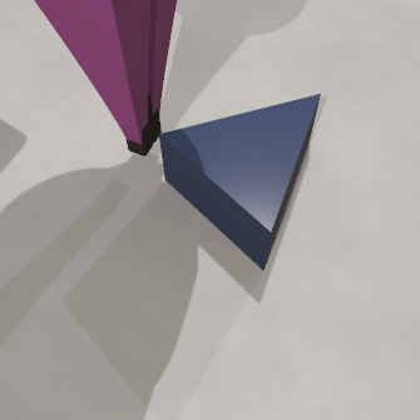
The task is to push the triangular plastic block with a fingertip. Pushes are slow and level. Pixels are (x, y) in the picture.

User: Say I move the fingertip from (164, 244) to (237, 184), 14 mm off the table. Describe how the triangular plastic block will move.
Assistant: It slides along with almost no turn.
